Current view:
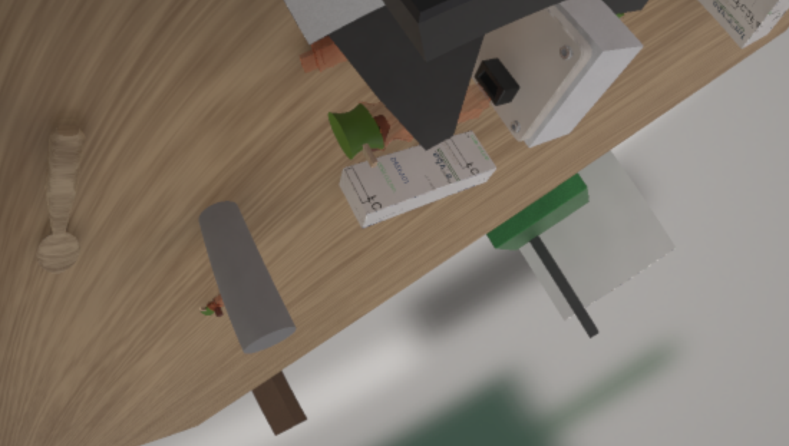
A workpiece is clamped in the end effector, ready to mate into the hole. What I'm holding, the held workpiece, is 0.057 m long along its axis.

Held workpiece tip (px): [483, 94]
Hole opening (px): [488, 83]
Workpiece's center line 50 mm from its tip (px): [359, 128]
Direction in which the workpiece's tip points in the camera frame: [0.76, -0.37, 0.53]
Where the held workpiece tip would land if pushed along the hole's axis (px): [489, 92]
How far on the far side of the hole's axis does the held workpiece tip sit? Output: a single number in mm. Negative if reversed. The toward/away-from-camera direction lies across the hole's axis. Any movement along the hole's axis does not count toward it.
1
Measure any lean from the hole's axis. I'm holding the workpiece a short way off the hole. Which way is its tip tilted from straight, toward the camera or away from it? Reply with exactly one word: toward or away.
away
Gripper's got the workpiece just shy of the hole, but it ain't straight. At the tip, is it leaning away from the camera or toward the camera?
Away
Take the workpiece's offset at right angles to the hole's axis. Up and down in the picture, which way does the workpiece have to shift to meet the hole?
Up
